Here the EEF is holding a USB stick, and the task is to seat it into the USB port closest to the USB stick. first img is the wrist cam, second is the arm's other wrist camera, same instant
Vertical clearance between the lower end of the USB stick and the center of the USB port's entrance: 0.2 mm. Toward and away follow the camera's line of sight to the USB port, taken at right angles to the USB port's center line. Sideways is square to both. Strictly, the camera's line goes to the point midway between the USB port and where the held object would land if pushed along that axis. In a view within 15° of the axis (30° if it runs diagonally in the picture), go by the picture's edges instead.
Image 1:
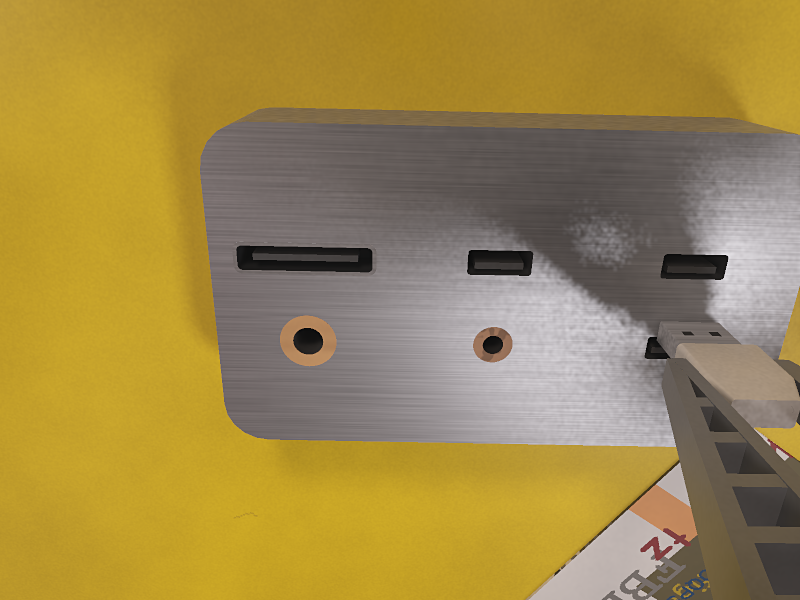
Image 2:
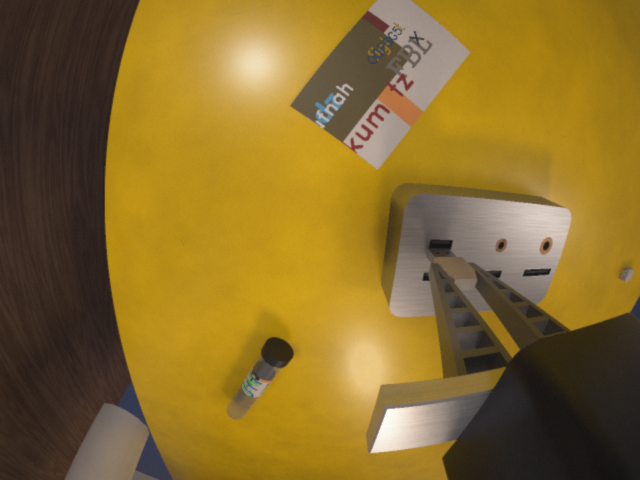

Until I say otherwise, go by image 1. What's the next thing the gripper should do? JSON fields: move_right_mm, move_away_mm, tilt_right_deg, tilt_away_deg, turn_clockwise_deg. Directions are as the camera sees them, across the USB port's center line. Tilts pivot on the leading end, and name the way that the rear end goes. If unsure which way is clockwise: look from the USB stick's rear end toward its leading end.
{"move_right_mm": -3.8, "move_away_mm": 1.8, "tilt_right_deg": 1, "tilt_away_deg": 0, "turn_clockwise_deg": 0}
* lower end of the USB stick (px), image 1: (687, 331)
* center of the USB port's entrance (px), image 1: (676, 348)
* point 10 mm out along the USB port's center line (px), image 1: (697, 372)
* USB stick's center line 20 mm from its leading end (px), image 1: (733, 381)
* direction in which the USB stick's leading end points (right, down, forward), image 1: [0.01, -0.39, 0.92]
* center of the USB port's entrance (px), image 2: (441, 244)
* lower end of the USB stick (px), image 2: (437, 252)
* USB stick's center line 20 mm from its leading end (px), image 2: (454, 272)
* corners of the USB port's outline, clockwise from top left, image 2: (430, 239), (453, 240), (451, 249), (428, 249)
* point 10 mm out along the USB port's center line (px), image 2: (449, 253)
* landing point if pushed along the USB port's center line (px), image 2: (437, 252)
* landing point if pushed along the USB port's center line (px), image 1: (686, 330)
